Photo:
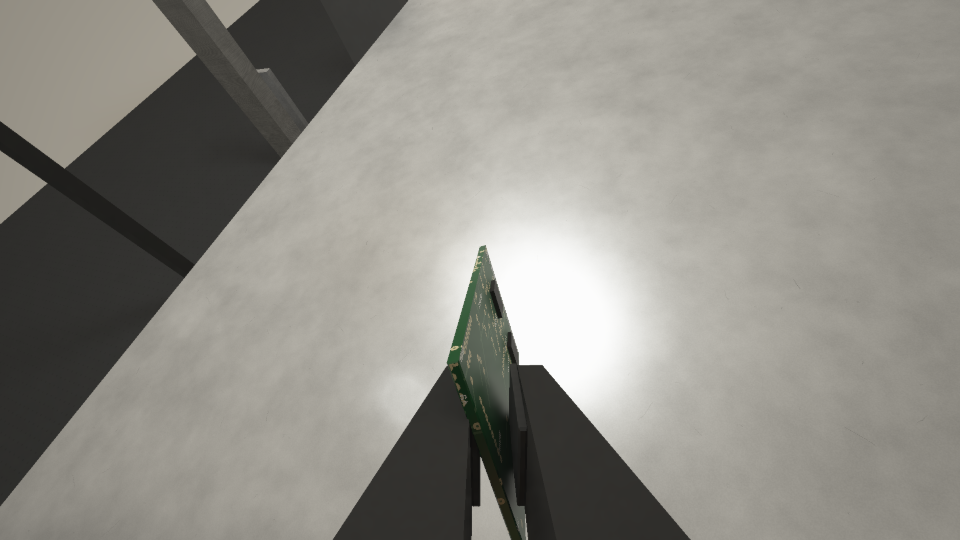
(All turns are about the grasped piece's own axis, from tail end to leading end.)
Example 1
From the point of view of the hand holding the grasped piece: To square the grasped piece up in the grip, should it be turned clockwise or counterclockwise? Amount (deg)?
clockwise, 16°
